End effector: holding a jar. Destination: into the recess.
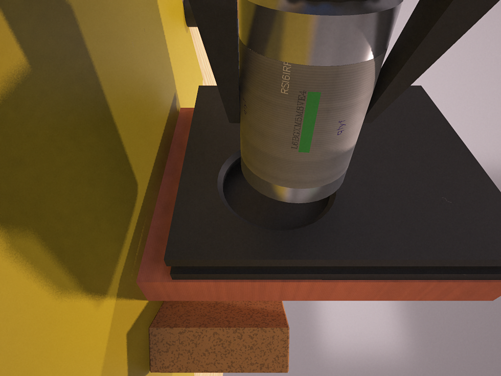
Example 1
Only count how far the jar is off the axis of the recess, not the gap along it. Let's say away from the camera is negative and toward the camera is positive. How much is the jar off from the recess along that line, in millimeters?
+2.8 mm

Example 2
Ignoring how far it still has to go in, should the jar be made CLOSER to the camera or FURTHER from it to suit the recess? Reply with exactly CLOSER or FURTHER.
FURTHER

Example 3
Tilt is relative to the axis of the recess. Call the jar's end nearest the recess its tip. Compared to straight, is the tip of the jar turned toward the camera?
Yes

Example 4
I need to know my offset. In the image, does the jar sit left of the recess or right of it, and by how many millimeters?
Right of it, 5.2 mm
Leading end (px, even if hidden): x=291, y=167
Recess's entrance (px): x=276, y=180
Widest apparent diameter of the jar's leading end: 92 px
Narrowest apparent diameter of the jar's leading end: 62 px
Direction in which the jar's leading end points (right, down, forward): [0.00, 0.70, 0.72]
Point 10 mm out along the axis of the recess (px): x=278, y=162

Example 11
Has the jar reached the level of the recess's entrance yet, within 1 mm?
No
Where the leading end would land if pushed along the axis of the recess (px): x=288, y=187
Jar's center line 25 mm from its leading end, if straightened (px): x=301, y=110
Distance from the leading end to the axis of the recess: 5.9 mm
